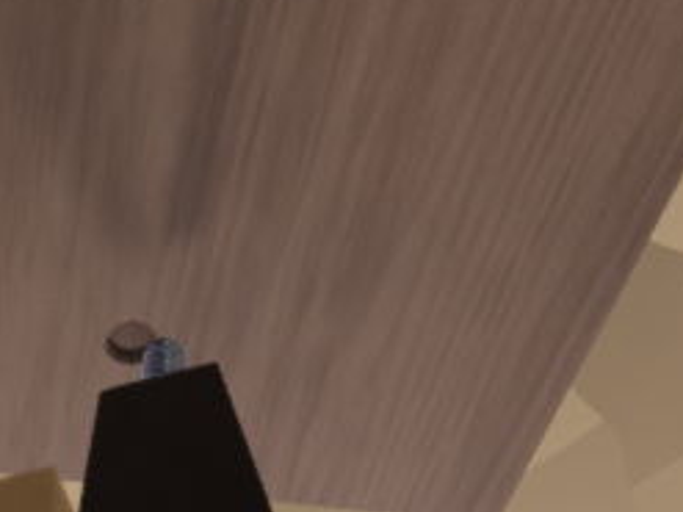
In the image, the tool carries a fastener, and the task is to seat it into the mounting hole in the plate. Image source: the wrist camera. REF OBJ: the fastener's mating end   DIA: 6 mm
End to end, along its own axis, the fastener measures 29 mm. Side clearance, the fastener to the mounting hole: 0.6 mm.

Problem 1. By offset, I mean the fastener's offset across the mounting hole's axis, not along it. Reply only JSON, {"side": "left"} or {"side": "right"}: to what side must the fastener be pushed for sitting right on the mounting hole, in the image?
{"side": "left"}
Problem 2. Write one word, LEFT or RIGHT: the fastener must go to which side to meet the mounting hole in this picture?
LEFT
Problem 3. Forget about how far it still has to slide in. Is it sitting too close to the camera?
Yes
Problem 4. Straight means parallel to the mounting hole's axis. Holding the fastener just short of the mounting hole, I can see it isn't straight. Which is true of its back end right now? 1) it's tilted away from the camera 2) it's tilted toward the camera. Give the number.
2
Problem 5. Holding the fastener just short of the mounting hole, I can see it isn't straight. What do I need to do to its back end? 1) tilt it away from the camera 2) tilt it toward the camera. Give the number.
1
